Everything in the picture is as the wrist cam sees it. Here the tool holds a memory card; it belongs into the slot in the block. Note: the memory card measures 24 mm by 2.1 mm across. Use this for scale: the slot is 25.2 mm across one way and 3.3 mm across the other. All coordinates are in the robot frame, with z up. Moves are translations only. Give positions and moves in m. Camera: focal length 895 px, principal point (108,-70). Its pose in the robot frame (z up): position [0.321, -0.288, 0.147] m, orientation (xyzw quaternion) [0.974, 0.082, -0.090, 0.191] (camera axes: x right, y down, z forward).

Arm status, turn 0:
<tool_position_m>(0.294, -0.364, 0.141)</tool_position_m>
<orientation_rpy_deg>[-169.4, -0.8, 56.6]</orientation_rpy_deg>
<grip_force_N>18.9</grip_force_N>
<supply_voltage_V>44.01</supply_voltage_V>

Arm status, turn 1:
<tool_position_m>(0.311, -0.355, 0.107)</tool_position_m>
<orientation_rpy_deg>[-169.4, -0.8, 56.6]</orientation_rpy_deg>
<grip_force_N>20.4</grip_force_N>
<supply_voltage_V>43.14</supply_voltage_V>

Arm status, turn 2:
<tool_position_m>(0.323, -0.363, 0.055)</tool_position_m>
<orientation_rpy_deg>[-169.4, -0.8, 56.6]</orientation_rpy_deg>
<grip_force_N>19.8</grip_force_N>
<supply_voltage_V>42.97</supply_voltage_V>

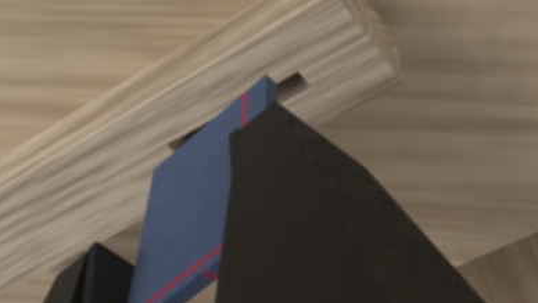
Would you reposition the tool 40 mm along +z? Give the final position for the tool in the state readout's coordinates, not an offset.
(0.323, -0.363, 0.095)
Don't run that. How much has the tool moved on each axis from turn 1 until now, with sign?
(0.012, -0.008, -0.052)
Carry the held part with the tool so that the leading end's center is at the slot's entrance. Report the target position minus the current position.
(0.004, -0.003, -0.009)
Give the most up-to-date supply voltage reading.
42.97 V
